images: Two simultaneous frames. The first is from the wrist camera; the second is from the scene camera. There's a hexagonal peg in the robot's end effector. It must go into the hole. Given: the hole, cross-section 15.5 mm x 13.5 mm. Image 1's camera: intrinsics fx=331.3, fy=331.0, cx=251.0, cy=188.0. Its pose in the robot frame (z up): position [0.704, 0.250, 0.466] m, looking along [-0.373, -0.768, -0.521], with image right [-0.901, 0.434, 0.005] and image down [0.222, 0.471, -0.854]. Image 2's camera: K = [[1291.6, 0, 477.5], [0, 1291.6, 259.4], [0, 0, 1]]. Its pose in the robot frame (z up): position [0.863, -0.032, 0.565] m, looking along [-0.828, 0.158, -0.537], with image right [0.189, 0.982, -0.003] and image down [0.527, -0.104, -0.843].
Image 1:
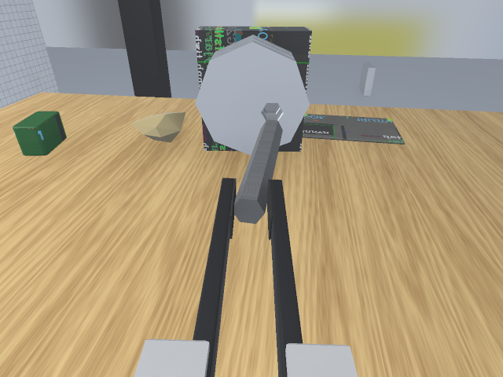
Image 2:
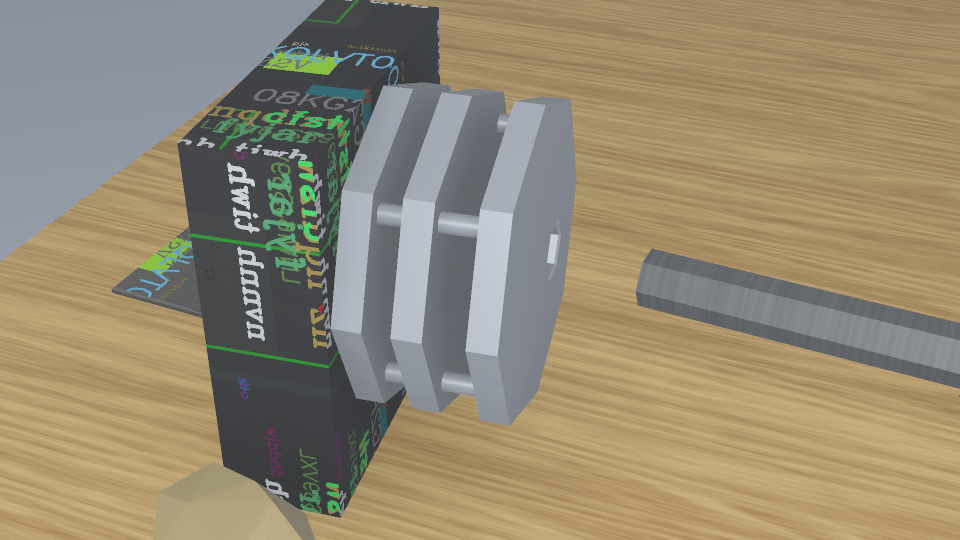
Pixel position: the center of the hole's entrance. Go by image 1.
(272, 112)

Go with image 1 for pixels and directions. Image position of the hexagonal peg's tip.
(271, 129)

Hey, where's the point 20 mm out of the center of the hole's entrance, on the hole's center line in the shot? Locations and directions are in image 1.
(273, 122)

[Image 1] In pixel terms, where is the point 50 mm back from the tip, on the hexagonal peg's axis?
(262, 163)

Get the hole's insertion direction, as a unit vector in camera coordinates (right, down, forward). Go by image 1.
[0.02, -0.52, 0.85]

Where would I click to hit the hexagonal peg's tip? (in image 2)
(644, 277)

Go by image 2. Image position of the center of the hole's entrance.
(553, 250)

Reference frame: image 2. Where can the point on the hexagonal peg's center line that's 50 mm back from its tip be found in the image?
(840, 325)

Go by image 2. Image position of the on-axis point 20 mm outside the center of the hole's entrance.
(629, 261)

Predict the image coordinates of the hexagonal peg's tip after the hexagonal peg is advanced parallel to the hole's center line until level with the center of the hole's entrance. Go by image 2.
(552, 263)

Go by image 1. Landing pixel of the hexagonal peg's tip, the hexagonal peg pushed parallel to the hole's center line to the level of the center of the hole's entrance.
(270, 117)

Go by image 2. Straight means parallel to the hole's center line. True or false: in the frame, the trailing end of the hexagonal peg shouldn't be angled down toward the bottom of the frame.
True

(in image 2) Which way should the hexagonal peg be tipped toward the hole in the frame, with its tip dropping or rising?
dropping

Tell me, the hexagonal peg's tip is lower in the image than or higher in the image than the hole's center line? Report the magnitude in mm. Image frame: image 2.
Lower, 3.5 mm

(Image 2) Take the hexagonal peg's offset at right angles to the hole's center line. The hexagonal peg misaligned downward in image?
Yes

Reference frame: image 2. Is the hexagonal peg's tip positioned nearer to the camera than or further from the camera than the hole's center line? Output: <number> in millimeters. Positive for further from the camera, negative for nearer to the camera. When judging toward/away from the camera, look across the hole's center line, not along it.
1.1

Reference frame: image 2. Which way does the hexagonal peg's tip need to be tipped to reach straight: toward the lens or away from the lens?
Toward the lens, by 6°.

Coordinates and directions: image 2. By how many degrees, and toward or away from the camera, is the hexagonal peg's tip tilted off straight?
6 degrees, away from the camera.
